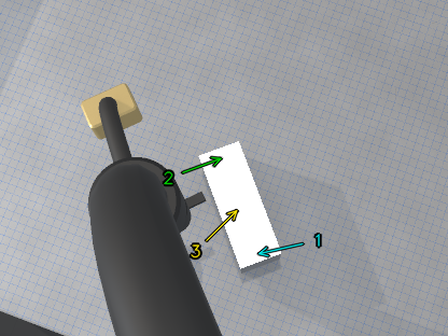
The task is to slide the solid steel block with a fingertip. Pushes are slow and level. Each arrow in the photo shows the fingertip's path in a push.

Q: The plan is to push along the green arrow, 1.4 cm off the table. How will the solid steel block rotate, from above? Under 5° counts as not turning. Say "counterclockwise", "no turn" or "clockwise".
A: clockwise
